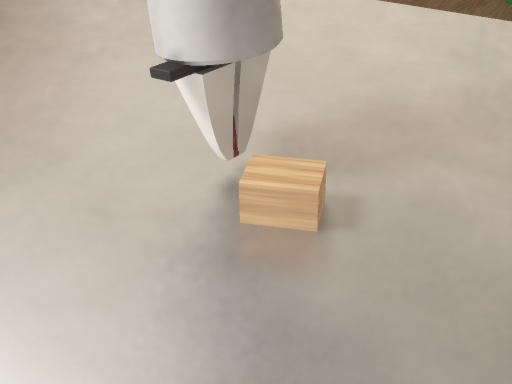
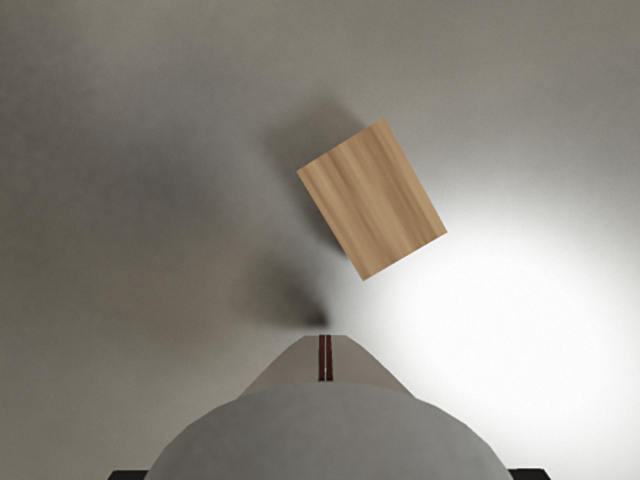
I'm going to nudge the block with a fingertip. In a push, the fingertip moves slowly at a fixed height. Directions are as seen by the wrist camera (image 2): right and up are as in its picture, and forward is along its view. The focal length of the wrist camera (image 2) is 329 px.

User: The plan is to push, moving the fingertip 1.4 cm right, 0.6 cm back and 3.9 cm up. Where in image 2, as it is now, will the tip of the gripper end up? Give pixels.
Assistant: [361, 244]

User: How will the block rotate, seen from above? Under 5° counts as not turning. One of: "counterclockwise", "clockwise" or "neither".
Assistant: counterclockwise

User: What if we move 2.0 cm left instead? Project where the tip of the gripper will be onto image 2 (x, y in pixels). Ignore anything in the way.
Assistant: [277, 340]

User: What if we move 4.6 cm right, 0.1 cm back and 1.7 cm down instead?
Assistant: [438, 383]

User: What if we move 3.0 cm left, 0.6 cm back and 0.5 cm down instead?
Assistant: [248, 356]

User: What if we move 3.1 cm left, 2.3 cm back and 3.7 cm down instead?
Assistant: [235, 469]

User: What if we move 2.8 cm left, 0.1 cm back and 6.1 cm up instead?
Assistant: [257, 191]
